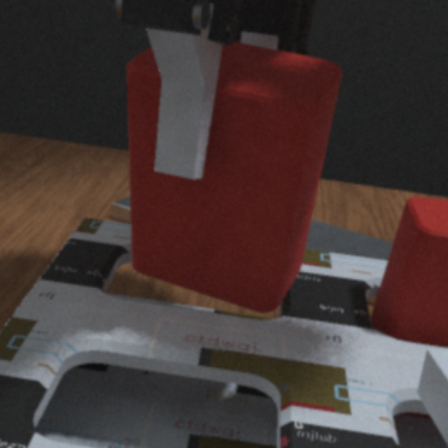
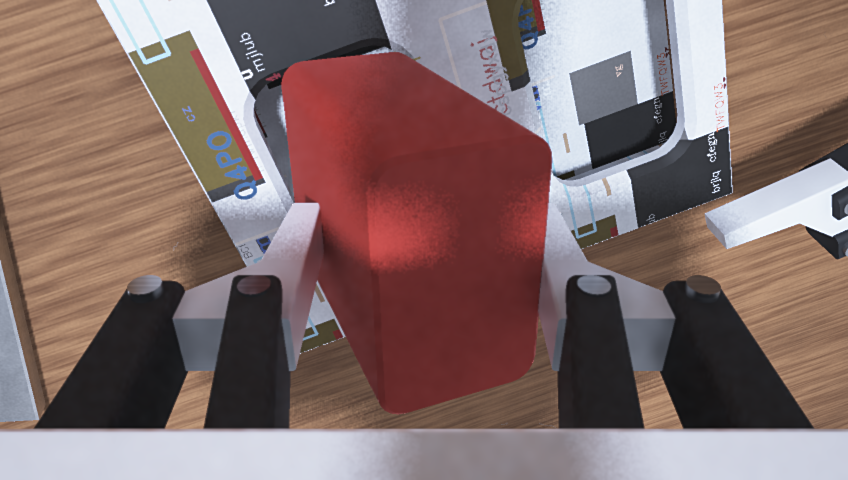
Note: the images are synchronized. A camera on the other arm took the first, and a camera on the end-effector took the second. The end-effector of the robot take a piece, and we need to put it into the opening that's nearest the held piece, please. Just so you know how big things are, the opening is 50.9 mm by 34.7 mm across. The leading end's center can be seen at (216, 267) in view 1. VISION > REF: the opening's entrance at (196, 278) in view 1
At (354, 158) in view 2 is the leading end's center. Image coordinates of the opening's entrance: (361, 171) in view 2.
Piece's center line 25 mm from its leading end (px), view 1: (224, 188)
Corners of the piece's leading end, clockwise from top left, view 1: (171, 225), (301, 264), (270, 316), (130, 270)
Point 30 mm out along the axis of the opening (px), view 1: (208, 175)
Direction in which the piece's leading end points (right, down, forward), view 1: [-0.03, 0.68, 0.73]
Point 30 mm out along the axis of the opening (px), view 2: (379, 237)
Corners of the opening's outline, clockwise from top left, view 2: (239, 95), (398, 36), (463, 234), (331, 283)
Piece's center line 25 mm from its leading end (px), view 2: (393, 204)
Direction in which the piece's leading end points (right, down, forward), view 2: [-0.38, -0.44, 0.81]
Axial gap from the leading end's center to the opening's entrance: 4.1 mm
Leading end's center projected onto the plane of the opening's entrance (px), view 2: (352, 151)
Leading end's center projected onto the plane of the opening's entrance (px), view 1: (215, 280)

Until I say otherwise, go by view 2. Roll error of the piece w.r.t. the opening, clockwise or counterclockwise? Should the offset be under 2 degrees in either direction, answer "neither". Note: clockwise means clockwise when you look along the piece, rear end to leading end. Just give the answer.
Clockwise

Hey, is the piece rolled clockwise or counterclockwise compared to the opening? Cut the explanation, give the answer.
Clockwise

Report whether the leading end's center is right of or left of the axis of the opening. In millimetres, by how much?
0.9 mm left

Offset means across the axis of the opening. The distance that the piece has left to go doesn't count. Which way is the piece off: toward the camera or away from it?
Toward the camera, 5.3 mm.

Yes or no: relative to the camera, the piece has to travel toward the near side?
No

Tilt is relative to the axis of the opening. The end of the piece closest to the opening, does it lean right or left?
It leans left.

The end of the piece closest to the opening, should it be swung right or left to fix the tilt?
It should be swung right.
